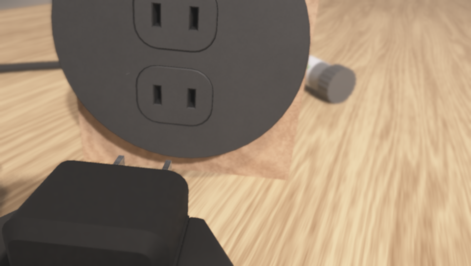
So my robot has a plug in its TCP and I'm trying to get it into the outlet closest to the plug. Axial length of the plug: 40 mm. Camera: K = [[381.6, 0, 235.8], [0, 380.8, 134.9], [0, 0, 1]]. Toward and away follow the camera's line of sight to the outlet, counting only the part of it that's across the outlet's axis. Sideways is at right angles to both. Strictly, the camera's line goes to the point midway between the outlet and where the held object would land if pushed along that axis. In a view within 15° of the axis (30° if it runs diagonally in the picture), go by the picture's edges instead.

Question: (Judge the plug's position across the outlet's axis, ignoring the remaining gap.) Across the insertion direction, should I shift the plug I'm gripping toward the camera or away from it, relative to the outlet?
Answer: I should shift it toward the camera.
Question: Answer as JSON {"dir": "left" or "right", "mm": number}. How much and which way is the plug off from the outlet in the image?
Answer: {"dir": "right", "mm": 3}
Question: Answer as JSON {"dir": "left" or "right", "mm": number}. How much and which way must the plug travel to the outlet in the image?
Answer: {"dir": "left", "mm": 3}
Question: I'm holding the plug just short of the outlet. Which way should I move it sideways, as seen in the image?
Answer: Left.
